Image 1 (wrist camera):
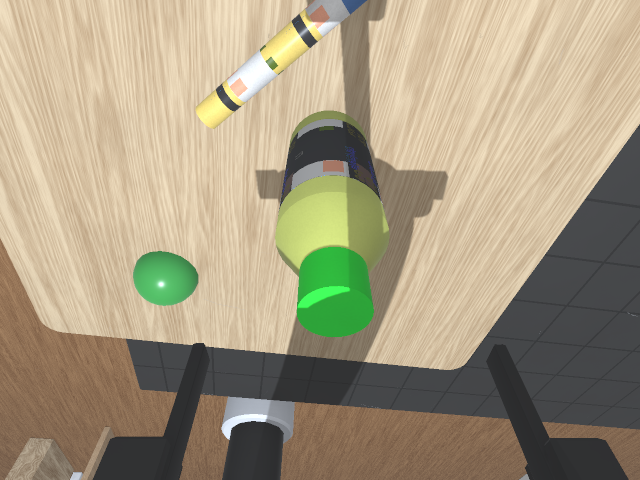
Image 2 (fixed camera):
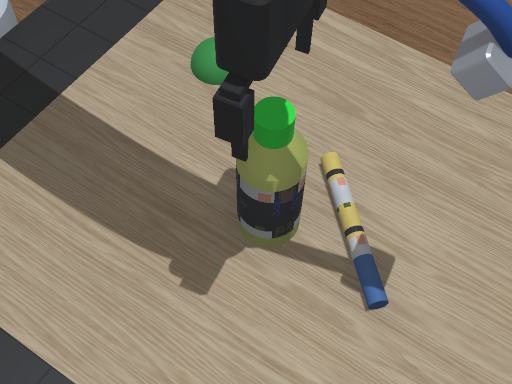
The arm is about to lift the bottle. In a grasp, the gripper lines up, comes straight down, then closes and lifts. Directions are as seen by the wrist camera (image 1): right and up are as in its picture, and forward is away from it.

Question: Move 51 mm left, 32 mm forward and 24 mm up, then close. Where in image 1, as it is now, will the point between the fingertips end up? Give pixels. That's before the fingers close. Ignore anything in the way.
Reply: (221, 270)

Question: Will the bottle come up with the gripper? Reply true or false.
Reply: false

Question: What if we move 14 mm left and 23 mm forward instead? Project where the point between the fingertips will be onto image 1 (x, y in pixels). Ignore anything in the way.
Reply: (309, 333)

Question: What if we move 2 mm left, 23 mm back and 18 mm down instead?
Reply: (347, 443)

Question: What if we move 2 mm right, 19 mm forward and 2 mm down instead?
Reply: (349, 340)

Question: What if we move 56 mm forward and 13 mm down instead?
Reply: (339, 342)

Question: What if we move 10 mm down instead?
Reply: (348, 382)

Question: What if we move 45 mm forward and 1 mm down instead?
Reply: (340, 322)

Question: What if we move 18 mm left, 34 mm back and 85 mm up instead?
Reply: (281, 31)
